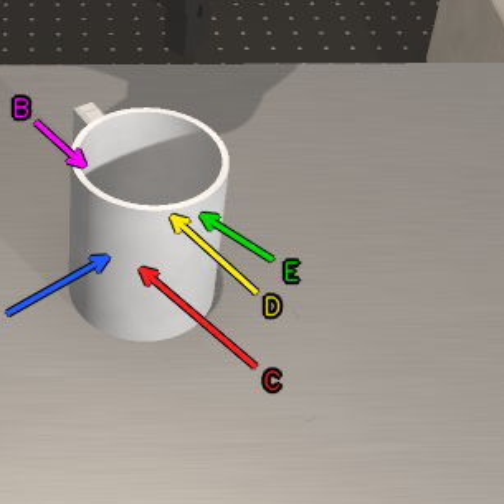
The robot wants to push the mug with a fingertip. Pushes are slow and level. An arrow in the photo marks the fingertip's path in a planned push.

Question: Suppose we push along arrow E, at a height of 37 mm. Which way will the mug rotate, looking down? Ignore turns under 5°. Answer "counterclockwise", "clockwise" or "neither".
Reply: counterclockwise

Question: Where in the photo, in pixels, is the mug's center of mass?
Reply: [138, 226]

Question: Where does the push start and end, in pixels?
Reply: From [271, 259] to [202, 215]
